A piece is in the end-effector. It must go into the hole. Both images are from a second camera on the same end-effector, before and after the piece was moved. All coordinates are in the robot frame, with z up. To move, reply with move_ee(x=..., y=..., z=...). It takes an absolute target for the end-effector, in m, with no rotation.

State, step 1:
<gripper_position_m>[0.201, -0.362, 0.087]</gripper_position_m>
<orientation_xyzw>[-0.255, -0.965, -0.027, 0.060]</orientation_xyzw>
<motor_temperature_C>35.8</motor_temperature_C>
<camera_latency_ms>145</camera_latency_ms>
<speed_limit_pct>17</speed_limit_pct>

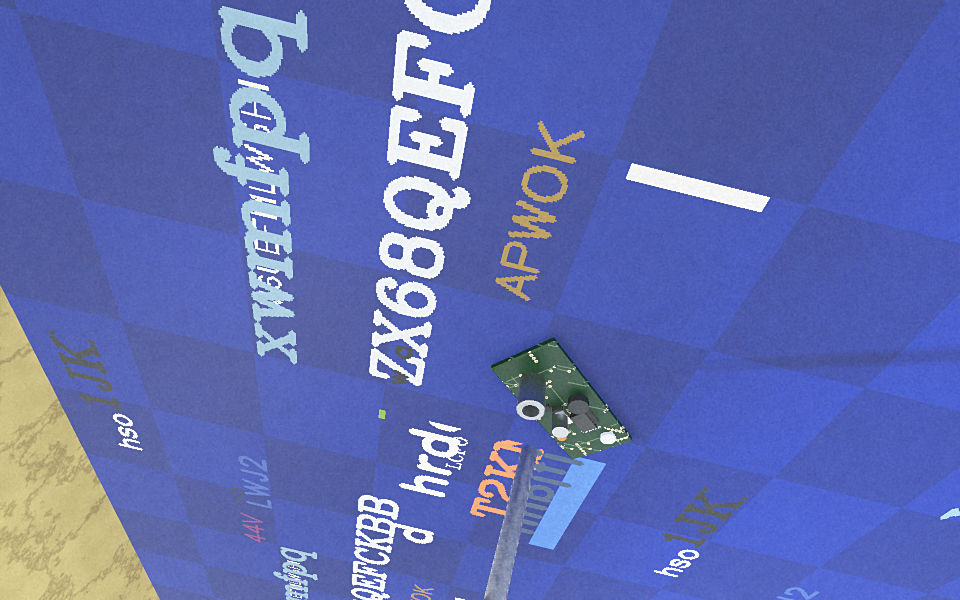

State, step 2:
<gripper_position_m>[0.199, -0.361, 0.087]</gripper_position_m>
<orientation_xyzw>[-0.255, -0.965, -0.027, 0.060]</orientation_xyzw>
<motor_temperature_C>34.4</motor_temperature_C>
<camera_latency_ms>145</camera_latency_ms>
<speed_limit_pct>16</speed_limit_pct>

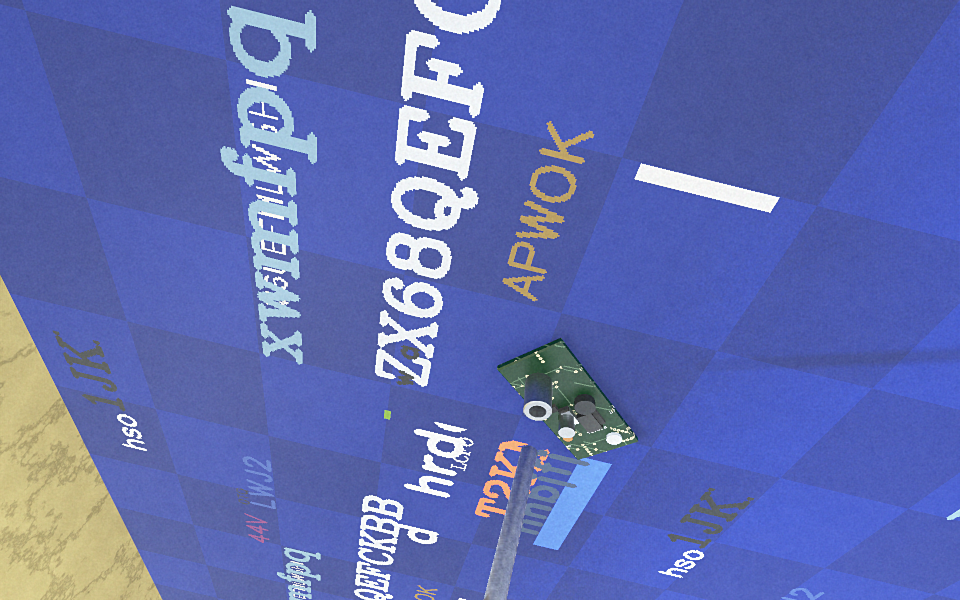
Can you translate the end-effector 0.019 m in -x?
move_ee(x=0.180, y=-0.361, z=0.087)
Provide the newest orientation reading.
[-0.255, -0.965, -0.027, 0.060]
